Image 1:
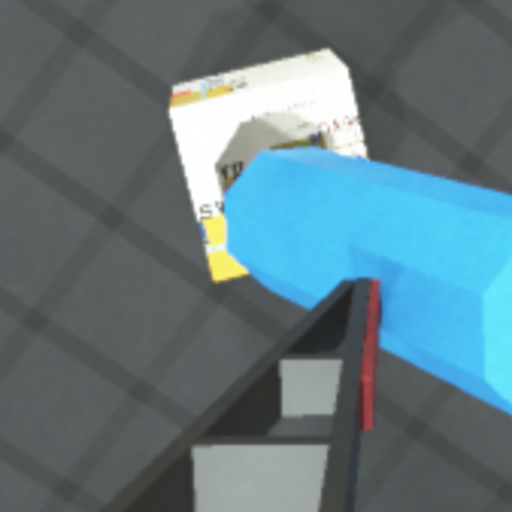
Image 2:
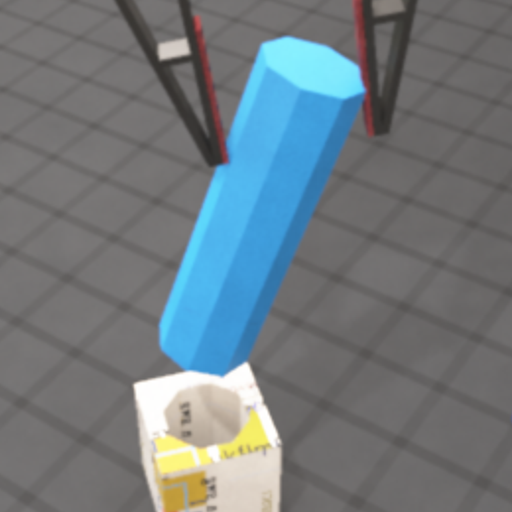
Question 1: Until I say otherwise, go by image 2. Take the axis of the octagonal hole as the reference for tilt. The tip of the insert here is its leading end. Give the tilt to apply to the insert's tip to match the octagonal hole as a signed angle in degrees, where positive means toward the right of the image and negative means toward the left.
+19°

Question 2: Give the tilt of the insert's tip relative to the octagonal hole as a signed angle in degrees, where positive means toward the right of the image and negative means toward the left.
-19°

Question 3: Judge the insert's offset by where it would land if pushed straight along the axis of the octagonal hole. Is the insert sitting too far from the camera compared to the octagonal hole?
No

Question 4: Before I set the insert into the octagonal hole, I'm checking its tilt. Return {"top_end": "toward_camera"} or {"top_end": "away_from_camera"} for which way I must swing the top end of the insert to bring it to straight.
{"top_end": "toward_camera"}

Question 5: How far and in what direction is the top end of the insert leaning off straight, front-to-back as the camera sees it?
3° away from the camera

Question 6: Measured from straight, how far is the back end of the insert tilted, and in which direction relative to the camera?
3°, away from the camera
